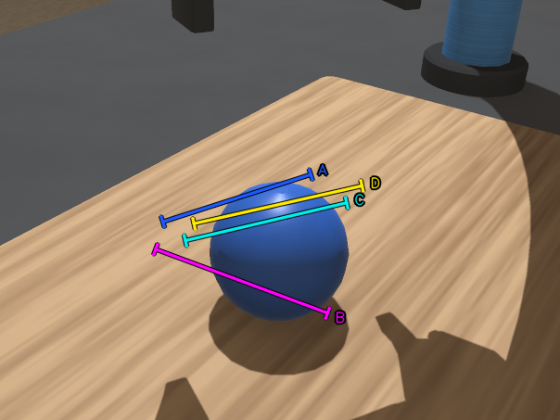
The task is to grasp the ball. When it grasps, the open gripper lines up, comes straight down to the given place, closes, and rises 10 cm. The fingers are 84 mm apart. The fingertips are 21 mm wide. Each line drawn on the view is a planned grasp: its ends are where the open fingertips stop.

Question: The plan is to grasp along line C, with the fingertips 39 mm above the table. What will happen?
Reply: It's held firmly, and lifts cleanly.
